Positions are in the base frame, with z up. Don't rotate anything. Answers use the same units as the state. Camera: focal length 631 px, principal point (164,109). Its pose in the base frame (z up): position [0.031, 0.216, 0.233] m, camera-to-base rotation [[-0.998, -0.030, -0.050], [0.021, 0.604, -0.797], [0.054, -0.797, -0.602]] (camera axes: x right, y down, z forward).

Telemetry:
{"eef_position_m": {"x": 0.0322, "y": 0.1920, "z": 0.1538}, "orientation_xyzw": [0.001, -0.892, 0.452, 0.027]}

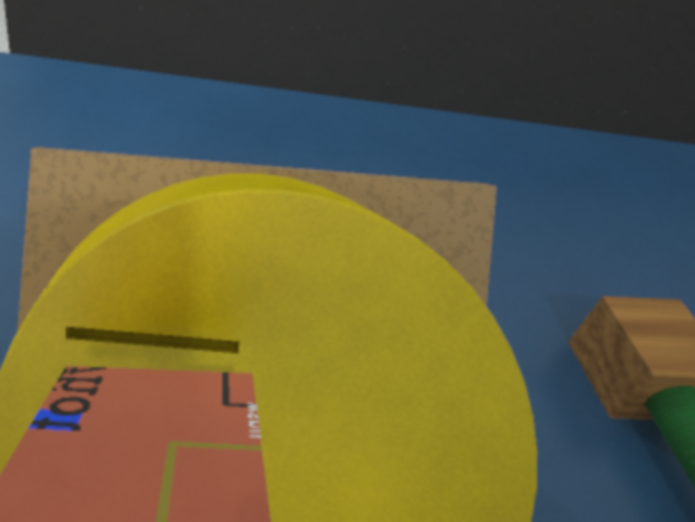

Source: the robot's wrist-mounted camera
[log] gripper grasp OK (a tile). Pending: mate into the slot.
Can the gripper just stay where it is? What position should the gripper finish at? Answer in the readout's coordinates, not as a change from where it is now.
{"x": 0.0322, "y": 0.1920, "z": 0.1538}

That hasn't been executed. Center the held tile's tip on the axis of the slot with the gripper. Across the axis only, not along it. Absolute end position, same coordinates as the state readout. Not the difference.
{"x": 0.0337, "y": 0.1903, "z": 0.1559}
